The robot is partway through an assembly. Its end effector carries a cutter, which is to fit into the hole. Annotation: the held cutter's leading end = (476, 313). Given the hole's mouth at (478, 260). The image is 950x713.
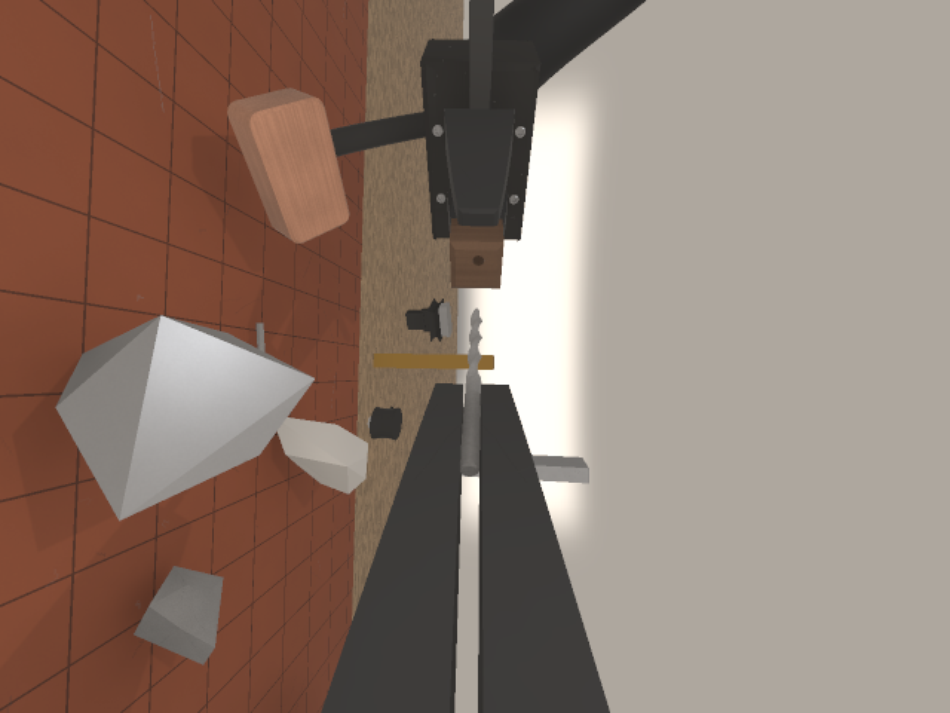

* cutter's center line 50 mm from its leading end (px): (471, 418)
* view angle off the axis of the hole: 35 degrees
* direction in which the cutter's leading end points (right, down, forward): [0.03, -0.58, 0.81]
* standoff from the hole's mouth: 24.3 mm
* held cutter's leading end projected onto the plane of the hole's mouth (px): (477, 269)
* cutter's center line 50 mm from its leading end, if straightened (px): (475, 447)
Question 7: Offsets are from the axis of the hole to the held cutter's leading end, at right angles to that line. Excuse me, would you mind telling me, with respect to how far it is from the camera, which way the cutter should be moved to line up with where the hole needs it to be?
Nearer the camera
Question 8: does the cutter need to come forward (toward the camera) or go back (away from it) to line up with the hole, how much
forward, 3.9 mm
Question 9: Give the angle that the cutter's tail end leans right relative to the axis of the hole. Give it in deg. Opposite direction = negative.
-1
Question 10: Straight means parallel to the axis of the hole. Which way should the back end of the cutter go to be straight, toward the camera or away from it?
Away from the camera, by 13°.
